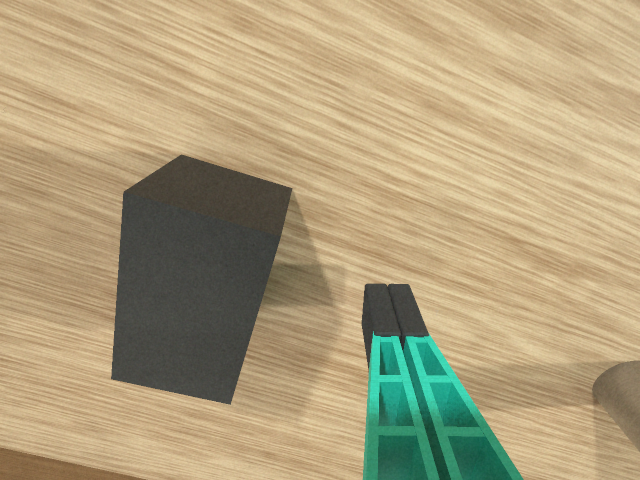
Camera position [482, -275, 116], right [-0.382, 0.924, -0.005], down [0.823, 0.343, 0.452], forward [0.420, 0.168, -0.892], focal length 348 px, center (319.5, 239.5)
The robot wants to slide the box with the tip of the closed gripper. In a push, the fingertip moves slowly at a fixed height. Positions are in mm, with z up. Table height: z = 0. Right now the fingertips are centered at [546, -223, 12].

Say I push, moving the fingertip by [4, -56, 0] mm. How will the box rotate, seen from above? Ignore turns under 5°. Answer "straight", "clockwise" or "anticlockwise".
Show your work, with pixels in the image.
The push goes from [384, 305] to [235, 262].
In the image, it goes mostly left.
The center of mass is at [205, 279]. Projected to the push's height, it's at [211, 269].
The push's line passes above the center of mass.
Pushing left, above the center of mass, turns it counterclockwise.
Answer: anticlockwise
